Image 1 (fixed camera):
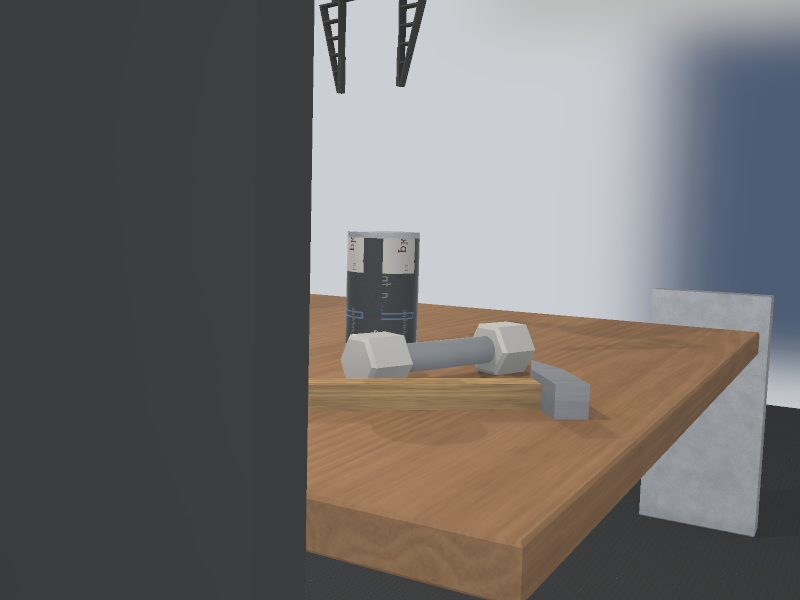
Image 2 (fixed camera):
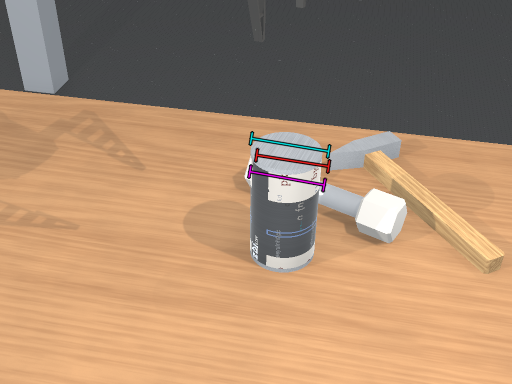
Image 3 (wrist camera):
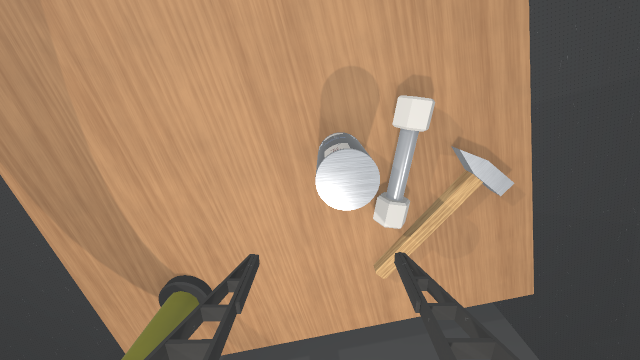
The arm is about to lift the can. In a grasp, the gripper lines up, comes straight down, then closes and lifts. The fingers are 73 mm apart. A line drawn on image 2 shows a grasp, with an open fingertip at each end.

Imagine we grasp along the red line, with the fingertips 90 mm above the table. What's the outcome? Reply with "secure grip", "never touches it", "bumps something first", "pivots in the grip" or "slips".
slips
